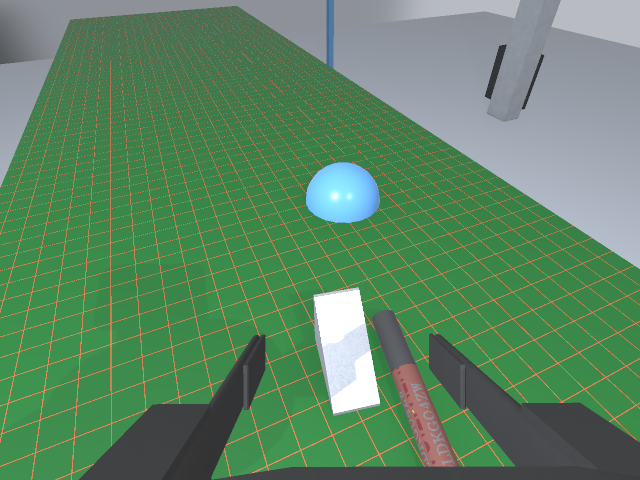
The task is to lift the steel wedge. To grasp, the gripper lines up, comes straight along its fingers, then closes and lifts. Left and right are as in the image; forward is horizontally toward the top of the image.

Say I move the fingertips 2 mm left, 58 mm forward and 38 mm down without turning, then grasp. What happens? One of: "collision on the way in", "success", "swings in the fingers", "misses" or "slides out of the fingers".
success
